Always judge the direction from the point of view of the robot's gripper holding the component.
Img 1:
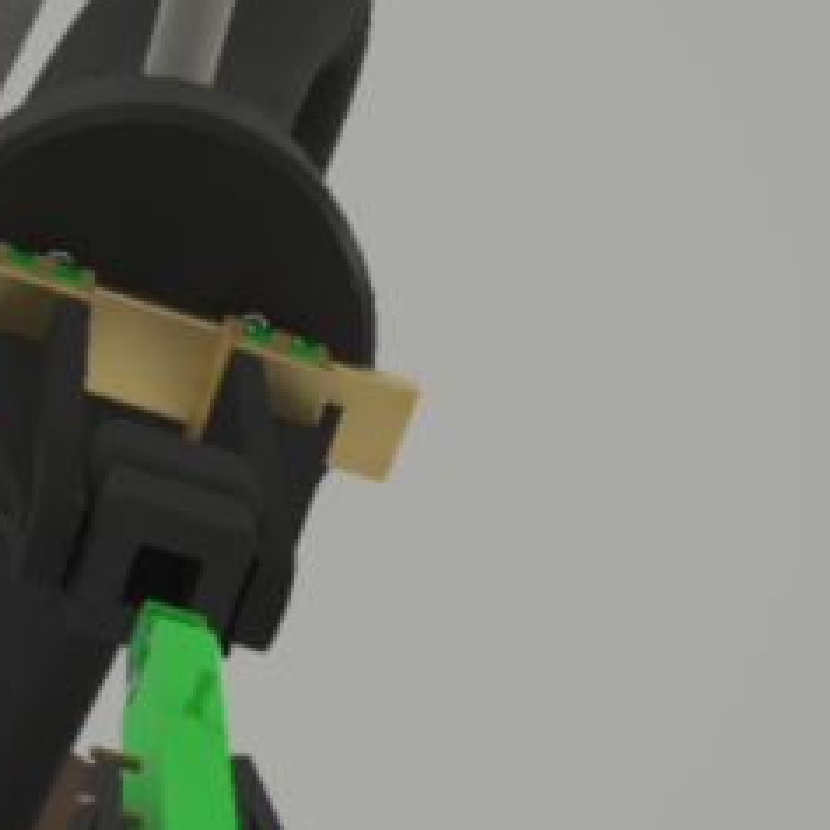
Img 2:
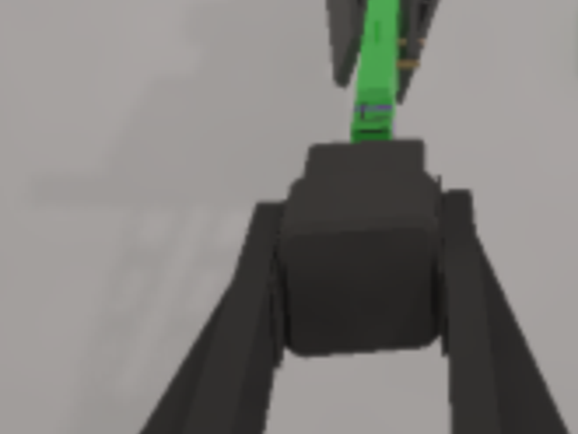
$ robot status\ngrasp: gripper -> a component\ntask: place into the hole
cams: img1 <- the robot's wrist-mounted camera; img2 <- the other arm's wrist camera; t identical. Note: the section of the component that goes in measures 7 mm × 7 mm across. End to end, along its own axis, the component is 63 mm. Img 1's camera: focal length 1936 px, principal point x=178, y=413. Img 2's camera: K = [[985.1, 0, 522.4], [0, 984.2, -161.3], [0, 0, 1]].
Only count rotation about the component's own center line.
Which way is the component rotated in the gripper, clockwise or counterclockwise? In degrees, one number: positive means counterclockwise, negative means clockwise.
-21
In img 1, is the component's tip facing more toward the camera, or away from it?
away
